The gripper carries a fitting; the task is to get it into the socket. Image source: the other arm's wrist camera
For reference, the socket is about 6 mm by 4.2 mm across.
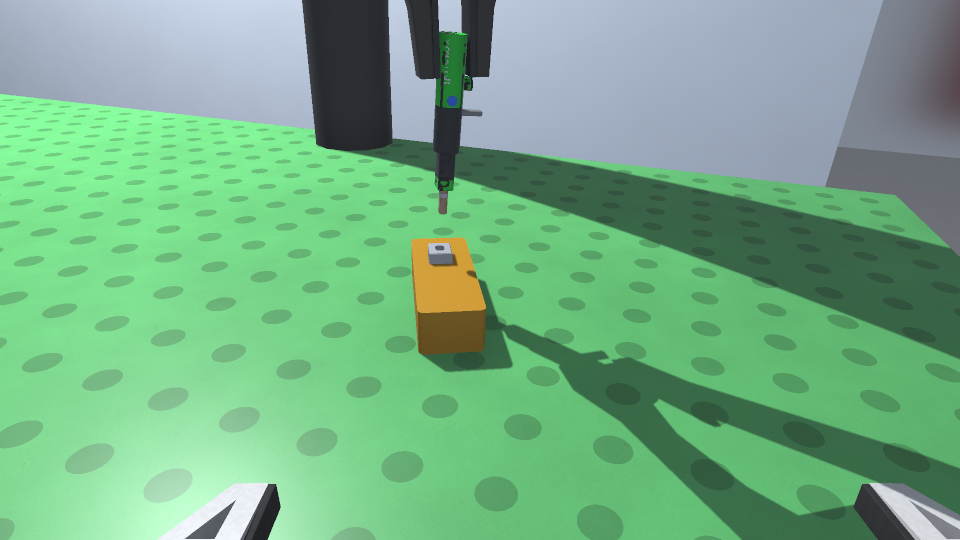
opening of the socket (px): [439, 247]
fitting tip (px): [442, 212]
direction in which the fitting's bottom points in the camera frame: [-0.09, 0.89, 0.46]
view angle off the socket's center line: 66 degrees
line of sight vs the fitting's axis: 69 degrees
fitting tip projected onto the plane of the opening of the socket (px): [442, 250]
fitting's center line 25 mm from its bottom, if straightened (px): [442, 154]
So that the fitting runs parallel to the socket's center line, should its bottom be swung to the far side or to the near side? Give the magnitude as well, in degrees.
1 degree to the near side
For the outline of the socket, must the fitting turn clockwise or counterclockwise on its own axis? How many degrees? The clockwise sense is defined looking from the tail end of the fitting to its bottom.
Can't tell exactly from this view: probably between 39 degrees clockwise and 1 degree clockwise. A closer look or another angle would help.
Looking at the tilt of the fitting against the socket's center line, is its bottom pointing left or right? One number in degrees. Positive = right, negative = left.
-3
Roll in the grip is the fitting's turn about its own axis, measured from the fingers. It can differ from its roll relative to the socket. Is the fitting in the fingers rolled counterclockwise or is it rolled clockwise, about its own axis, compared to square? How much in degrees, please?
Unclear from this view: probably between 10 degrees clockwise and 28 degrees counterclockwise. A closer look or another angle would help.
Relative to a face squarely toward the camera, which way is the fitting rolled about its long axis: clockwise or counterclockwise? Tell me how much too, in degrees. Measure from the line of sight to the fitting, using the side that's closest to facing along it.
Hard to tell from this view: somewhere between 10 degrees clockwise and 28 degrees counterclockwise. A closer look or another angle would help.
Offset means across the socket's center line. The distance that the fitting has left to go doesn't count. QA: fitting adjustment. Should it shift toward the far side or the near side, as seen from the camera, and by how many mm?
Far side, 2.3 mm
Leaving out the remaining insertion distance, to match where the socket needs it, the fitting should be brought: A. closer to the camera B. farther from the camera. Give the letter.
B
